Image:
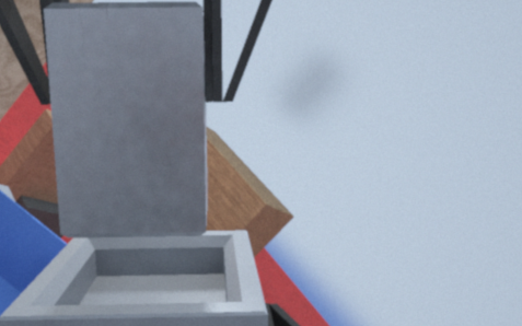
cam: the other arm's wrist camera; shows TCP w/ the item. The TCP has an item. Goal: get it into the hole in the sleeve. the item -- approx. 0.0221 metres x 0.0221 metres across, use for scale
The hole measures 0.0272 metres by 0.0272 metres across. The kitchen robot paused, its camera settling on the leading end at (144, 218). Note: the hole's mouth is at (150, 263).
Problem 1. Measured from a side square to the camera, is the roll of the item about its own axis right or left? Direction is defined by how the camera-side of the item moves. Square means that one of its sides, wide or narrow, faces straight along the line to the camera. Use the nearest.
Left
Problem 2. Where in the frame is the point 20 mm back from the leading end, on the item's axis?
(139, 104)
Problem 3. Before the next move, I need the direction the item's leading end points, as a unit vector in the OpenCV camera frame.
[0.01, 0.99, 0.17]
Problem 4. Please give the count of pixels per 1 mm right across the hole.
5.6
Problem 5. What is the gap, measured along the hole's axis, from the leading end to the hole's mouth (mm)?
9
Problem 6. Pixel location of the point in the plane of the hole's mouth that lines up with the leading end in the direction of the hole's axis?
(146, 265)
